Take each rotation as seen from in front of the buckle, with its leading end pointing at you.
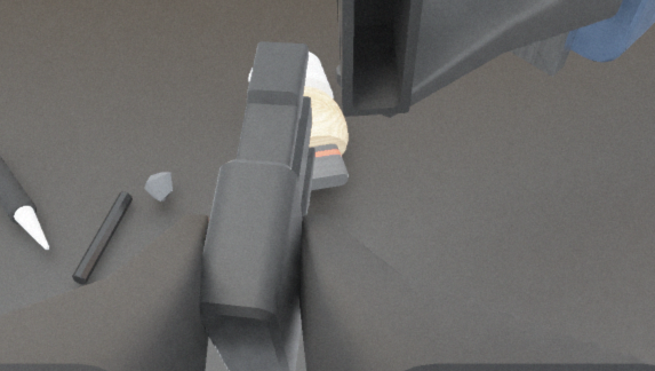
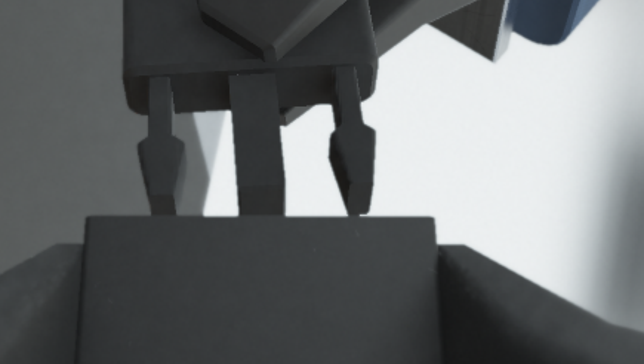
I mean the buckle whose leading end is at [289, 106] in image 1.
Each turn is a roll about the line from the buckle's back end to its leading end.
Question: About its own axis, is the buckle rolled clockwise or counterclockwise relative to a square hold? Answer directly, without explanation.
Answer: Clockwise
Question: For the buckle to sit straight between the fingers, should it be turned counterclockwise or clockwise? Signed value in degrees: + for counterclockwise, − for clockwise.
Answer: +6
